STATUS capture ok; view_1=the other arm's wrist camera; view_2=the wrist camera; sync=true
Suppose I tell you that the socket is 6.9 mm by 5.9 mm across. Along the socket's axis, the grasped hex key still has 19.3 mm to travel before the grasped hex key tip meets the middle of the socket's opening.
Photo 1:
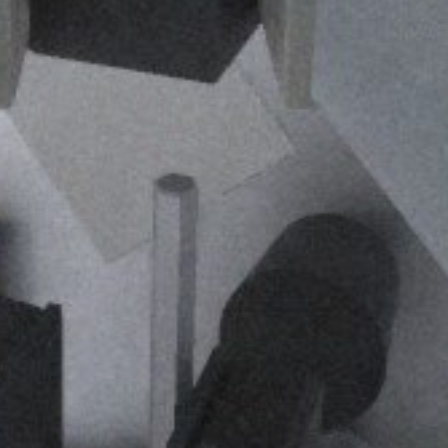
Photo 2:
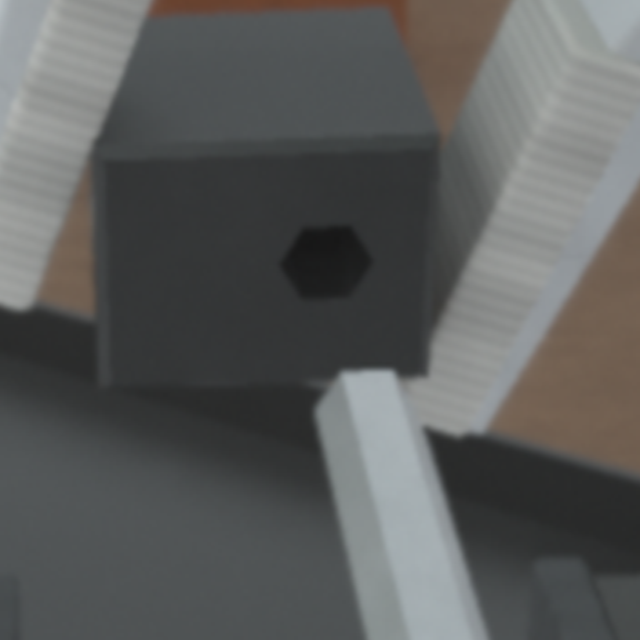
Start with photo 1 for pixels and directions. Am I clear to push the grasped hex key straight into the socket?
Yes. It's lined up and straight, so push it straight in.
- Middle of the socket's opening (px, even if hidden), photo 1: (179, 47)
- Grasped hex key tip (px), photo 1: (175, 182)
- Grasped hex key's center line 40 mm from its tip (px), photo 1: (169, 432)
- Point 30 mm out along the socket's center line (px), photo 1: (174, 253)
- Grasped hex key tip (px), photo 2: (364, 405)
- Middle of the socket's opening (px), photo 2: (326, 263)
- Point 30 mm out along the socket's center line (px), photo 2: (390, 501)
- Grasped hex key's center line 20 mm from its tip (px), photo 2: (416, 597)
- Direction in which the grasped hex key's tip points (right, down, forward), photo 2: [0.02, -0.43, 0.90]
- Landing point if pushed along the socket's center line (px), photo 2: (326, 263)
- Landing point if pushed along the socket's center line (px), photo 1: (179, 47)
